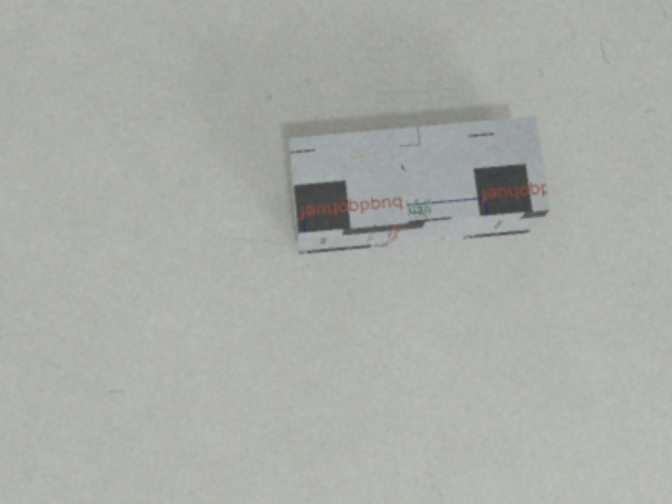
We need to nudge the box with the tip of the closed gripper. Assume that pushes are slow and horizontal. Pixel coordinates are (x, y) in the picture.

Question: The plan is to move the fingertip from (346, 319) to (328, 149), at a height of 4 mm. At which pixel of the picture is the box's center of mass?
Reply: (413, 187)

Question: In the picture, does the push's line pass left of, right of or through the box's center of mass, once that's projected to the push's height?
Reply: Left of it

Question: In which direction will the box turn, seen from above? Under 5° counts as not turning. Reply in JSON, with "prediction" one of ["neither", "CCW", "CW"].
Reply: {"prediction": "CW"}
